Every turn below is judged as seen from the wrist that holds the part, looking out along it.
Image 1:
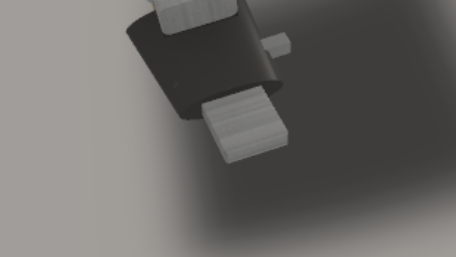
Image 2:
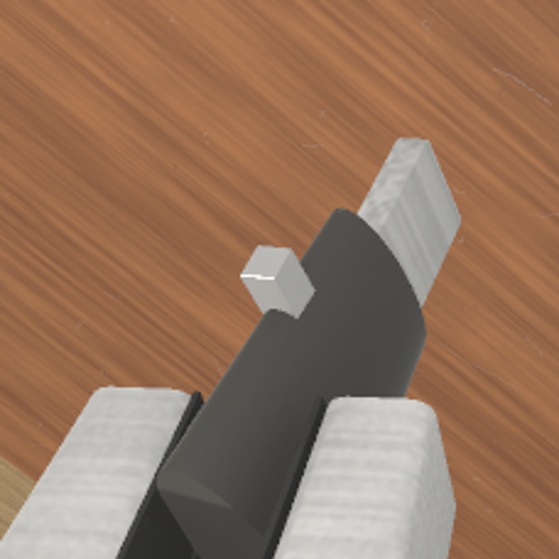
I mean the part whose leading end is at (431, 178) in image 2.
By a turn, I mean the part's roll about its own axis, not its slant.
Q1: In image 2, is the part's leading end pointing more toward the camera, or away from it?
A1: away

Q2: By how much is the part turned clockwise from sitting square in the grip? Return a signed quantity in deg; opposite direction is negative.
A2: -7
